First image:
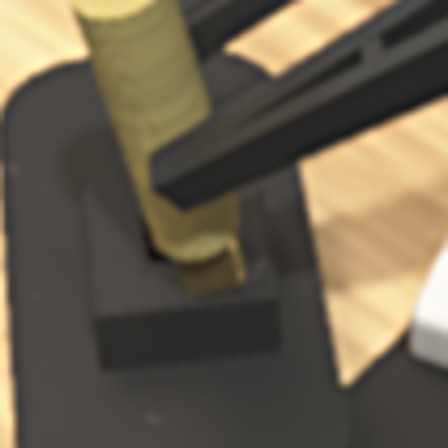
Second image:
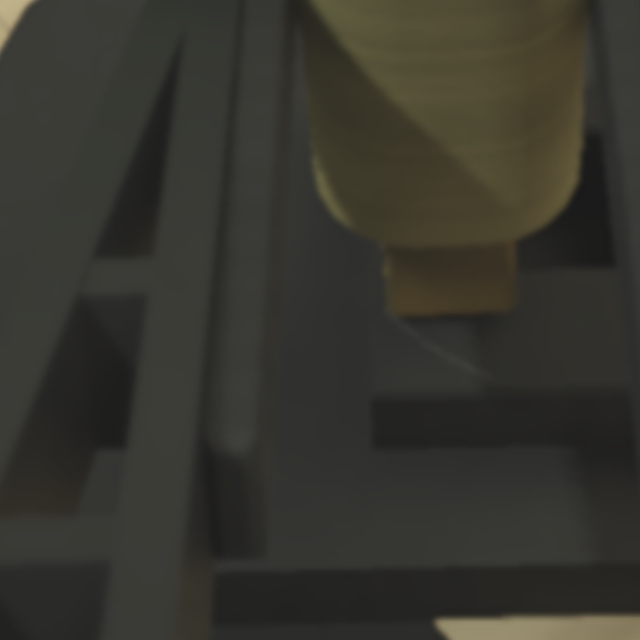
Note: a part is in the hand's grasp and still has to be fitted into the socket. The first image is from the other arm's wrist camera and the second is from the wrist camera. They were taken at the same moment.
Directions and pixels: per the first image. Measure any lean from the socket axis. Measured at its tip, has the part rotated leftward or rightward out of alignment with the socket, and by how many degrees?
Rightward, 10°

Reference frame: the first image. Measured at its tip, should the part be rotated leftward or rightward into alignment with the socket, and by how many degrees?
Leftward, 10°

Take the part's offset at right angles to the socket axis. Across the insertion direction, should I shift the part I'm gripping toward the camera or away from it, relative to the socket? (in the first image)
I should shift it away from the camera.

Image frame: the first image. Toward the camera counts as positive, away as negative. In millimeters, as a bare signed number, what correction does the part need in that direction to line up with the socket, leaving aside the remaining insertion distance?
-6.2

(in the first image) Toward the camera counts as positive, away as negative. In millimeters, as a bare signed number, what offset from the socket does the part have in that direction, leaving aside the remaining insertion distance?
6.2

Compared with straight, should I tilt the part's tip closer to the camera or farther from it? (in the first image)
Closer to the camera.

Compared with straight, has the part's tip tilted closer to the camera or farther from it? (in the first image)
Farther from the camera.

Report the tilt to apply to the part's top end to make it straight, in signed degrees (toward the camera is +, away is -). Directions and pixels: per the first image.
-2°

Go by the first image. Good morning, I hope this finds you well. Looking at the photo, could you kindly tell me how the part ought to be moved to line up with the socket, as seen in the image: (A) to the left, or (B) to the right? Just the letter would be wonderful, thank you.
A
